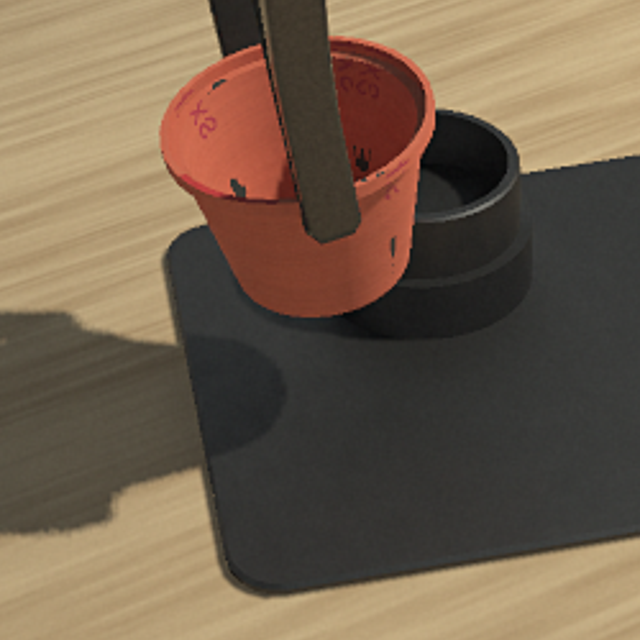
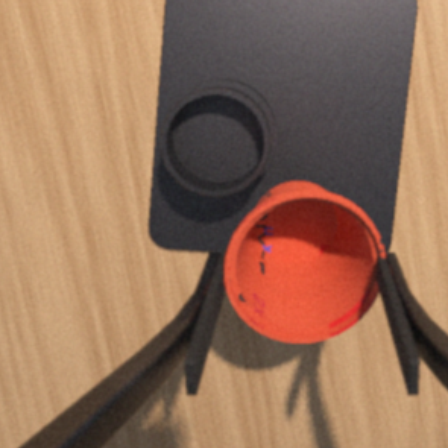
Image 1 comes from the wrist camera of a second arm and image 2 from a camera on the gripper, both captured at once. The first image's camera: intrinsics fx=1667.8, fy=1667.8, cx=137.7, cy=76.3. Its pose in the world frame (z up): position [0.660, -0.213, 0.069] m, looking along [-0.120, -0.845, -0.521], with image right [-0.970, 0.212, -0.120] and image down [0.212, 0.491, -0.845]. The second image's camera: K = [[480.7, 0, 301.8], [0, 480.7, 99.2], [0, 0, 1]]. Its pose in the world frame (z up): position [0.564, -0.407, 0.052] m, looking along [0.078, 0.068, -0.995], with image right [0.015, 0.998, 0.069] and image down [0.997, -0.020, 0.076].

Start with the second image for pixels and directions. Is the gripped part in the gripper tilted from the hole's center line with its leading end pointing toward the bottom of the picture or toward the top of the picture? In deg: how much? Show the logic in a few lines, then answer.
Leading end at (296, 223)
20 mm back along its center line: (303, 257)
If it were straight, that would be at (301, 250)
The difference has a component of 7.4 px toward the bottom of the picture
At about 3.96 px/mm, that's 7.4 / 3.96 = 1.9 mm
Its back end leans asin(1.9 / 20) = 5° that way, so its leading end points toward the top of the picture
Answer: Up, 5 degrees
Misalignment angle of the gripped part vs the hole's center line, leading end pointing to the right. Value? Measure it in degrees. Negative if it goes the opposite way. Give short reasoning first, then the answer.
Leading end at (296, 223)
20 mm back along its center line: (303, 257)
If it were straight, that would be at (301, 250)
The difference has a component of 2.5 px to the right
At about 4.06 px/mm, that's 2.5 / 4.06 = 0.6 mm
Its back end leans asin(0.6 / 20) = 2° that way, so its leading end points to the left
Answer: -2
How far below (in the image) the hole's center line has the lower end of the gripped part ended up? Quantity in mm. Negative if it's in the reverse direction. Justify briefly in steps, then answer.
Leading end at (296, 223), hole at (215, 143)
Gap along the axis ≈ 4.1 mm
Pushed straight in, it lands at (295, 218)
Its miss has a component of 77.1 px toward the bottom of the picture
Scale that way ≈ 3.37 px/mm
Offset = 77.1 / 3.37 = 22.9 mm
Answer: +22.9
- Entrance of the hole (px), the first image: (418, 160)
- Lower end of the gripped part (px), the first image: (321, 256)
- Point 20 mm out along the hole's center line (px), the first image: (414, 54)
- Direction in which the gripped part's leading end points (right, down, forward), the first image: [0.20, 0.81, 0.56]
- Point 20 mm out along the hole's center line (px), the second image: (206, 156)
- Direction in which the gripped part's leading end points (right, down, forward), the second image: [-0.10, -0.17, 0.98]
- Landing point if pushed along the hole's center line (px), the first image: (323, 277)
